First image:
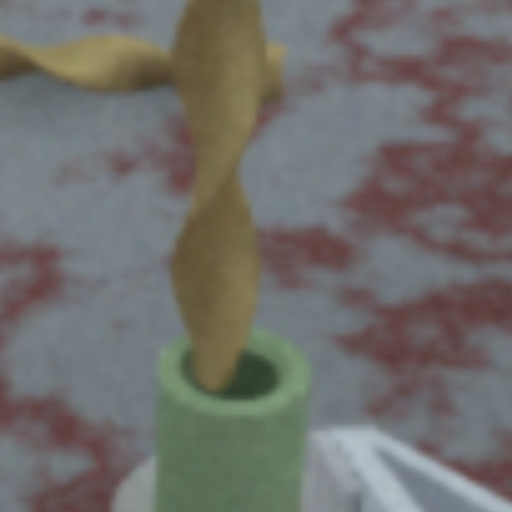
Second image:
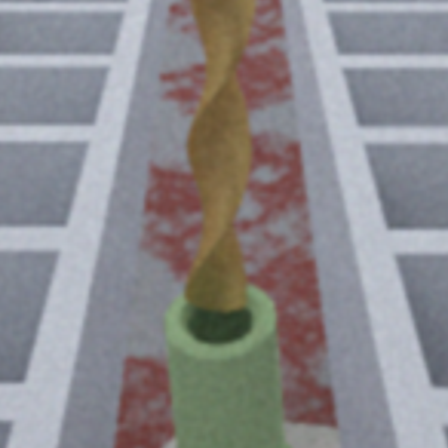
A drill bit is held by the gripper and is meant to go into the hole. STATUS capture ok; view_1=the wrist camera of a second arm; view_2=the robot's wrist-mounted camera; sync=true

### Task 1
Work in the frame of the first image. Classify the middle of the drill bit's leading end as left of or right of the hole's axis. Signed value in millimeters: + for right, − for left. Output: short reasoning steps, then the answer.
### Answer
Lower end at (212, 367), hole at (234, 367)
Gap along the axis ≈ 0.7 mm
Pushed straight in, it lands at (212, 372)
Its miss has a component of 21.5 px left
Scale that way ≈ 8.51 px/mm
Offset = 21.5 / 8.51 = 2.5 mm
So: -2.5
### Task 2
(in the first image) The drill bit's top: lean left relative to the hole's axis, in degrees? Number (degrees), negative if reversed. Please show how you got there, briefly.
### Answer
Lower end at (212, 367)
30 mm back along its center line: (217, 133)
If it were straight, that would be at (223, 145)
The difference has a component of 6.8 px left
At about 9.09 px/mm, that's 6.8 / 9.09 = 0.7 mm
Its top leans asin(0.7 / 30) = 1° that way, so its lower end points right
So: 1
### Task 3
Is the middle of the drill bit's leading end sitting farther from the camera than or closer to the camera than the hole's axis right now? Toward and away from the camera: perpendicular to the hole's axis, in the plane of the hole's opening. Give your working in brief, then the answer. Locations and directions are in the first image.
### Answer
The first image: lower end at (212, 367), hole at (234, 367)
The second image: lower end at (215, 300), hole at (219, 315)
Let g be the gap along the axis, d the offset away from the first image's camera, and s the offset to the right in the first image
s ≈ -2.5 mm
In the first image it looks -0.2 mm out along the axis: 0.81 g + 0.59 d = -0.2
In the second image it looks -0.5 mm across the axis (right is positive): 0.96 d - 0.28 s = -0.5
Solving: g = 0.7 mm, d = -1.3 mm
So: closer
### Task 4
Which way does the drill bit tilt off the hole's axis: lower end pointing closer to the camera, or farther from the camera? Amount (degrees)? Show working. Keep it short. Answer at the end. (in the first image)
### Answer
Lower end at (212, 367)
30 mm back along its center line: (217, 133)
If it were straight, that would be at (223, 145)
The difference has a component of 13.0 px farther from the camera
At about 4.6 px/mm, that's 13.0 / 4.6 = 2.8 mm
Its top leans asin(2.8 / 30) = 5° that way, so its lower end points closer to the camera
So: closer, 5 degrees
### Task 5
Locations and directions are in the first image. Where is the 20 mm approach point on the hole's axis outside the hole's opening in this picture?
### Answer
(242, 223)
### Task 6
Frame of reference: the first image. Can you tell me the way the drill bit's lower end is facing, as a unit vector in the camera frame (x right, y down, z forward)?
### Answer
[0.04, 0.87, 0.49]
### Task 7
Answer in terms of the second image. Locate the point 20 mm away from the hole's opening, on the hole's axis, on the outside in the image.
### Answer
(210, 203)
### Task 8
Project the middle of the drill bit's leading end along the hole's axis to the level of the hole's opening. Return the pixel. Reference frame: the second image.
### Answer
(215, 303)
